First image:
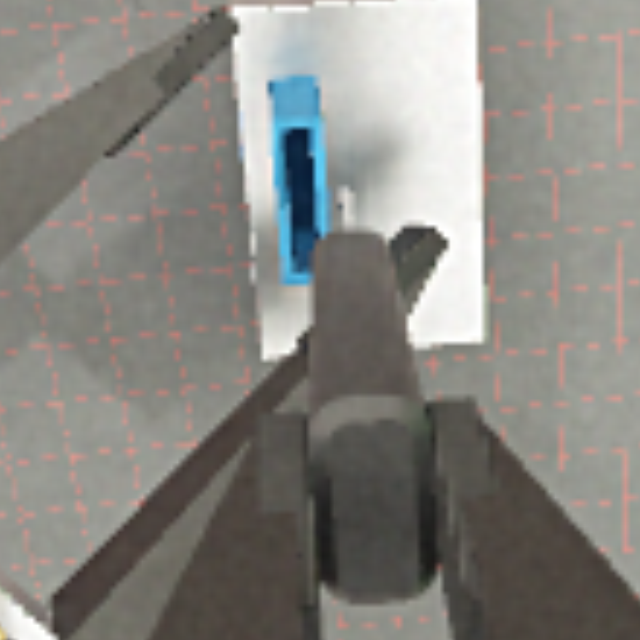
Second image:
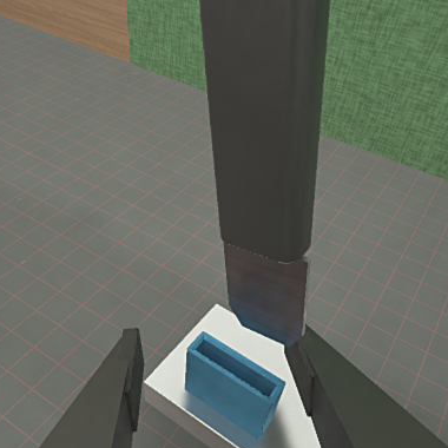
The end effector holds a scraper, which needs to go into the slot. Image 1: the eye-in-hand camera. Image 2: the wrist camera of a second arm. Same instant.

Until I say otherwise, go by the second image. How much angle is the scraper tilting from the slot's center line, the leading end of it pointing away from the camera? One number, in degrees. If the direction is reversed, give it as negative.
-3
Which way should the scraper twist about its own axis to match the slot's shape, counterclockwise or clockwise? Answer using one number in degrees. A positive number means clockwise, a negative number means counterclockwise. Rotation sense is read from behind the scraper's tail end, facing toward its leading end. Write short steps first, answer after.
Across its leading end, its midline runs from [242, 325] to [289, 346]
Matched to the slot, that would run from [242, 325] to [289, 346]
So it's rolled about 0°
=> 0
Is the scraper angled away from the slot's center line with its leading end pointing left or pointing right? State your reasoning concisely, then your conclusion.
Leading end at [265, 335]
50 mm back along its center line: [264, 200]
If it were straight, that would be at [300, 211]
The difference has a component of 38.2 px left
At about 4.26 px/mm, that's 38.2 / 4.26 = 9.0 mm
Its tail end leans asin(9.0 / 50) = 10° that way, so its leading end points right
=> right
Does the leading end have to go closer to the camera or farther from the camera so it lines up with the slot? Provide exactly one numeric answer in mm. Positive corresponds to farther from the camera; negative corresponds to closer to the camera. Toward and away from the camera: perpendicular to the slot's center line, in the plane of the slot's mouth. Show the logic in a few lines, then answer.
The second image: leading end at [265, 335], slot at [235, 365]
The first image: leading end at [348, 247], slot at [302, 203]
Let g be the gap along the axis, d the offset away from the second image's camera, and s the offset to the right in the second image
s ≈ 7.0 mm
In the second image it looks 11.2 mm out along the axis: 0.53 g + 0.84 d - 0.04 s = 11.2
In the first image it looks 8.1 mm across the axis (right is positive): 0.94 d + 0.35 s = 8.1
Solving: g = 12.1 mm, d = 6.0 mm
=> -6.0
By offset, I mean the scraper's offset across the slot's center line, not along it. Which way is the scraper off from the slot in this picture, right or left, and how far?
Right, 7.0 mm
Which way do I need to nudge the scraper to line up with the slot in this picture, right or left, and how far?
Left, 7.0 mm
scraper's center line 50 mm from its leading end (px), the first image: [356, 321]
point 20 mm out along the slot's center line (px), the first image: [304, 244]
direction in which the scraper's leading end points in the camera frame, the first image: [-0.02, -0.25, 0.97]
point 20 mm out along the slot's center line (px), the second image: [243, 329]
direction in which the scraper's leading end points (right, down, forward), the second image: [0.10, 0.72, 0.68]
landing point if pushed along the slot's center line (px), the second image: [259, 356]
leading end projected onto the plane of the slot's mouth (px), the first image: [345, 222]
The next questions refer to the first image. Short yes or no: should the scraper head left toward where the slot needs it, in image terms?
Yes
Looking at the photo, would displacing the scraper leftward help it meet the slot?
Yes
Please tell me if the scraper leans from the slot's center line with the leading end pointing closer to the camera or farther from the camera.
farther
